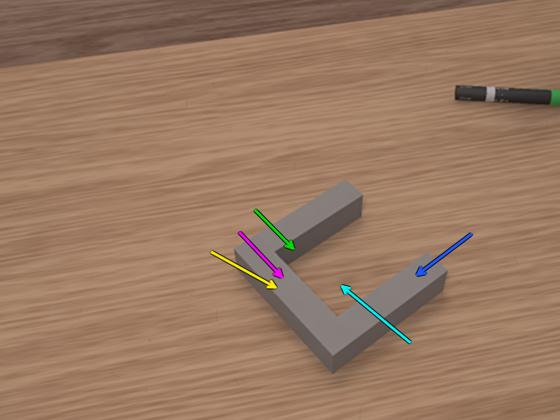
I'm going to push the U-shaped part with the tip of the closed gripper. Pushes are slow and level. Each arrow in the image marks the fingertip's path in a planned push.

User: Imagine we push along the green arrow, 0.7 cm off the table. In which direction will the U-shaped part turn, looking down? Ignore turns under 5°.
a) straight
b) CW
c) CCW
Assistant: a
